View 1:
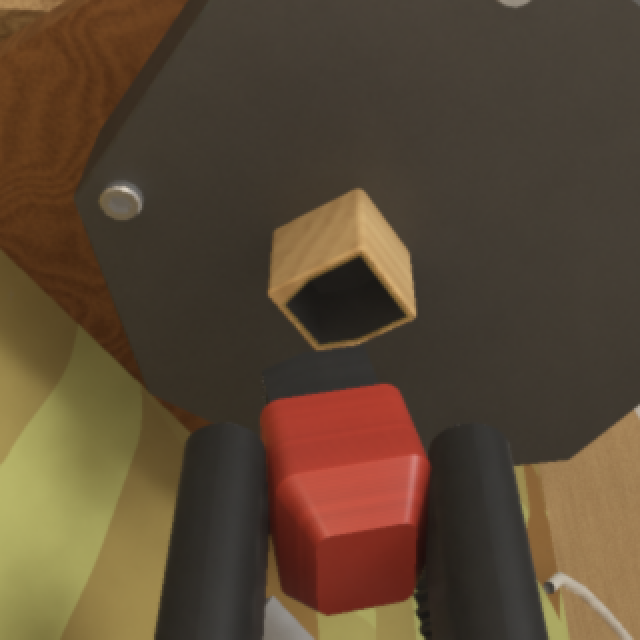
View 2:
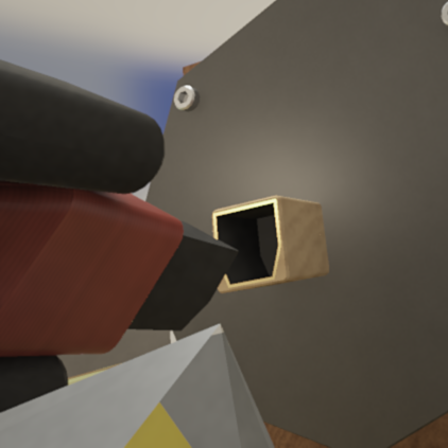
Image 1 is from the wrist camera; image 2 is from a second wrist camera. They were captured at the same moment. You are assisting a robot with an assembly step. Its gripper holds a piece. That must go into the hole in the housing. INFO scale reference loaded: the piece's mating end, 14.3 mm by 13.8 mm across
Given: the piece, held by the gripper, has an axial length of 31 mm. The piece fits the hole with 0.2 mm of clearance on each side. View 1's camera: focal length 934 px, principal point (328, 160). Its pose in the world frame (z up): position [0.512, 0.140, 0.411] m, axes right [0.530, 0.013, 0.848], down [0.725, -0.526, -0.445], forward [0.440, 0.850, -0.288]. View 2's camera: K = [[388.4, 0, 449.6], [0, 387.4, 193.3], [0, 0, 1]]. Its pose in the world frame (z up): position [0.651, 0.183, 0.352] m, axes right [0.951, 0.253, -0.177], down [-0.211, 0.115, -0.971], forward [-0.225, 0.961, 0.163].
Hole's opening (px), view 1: (342, 306)
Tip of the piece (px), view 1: (313, 389)
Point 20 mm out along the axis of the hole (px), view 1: (344, 406)
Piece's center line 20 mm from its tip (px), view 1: (344, 494)
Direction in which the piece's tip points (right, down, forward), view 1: [-0.20, -0.43, 0.88]
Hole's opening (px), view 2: (247, 244)
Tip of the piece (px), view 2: (188, 276)
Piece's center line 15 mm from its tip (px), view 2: (88, 258)
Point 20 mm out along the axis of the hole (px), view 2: (151, 245)
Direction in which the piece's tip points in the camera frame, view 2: [0.26, 0.35, 0.90]
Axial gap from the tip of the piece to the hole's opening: 14.1 mm
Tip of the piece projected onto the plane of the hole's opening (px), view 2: (251, 270)
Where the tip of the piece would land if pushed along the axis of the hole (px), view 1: (314, 320)

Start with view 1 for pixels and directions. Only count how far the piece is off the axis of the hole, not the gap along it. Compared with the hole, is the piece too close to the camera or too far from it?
Too far

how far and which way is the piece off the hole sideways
4.3 mm left

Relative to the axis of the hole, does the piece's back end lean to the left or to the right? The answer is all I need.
Right

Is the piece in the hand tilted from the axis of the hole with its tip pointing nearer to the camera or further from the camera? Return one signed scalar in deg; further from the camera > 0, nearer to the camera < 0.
7

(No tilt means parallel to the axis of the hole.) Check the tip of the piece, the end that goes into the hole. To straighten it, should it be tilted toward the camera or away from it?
Toward the camera

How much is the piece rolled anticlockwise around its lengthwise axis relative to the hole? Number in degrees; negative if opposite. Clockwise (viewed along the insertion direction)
-32
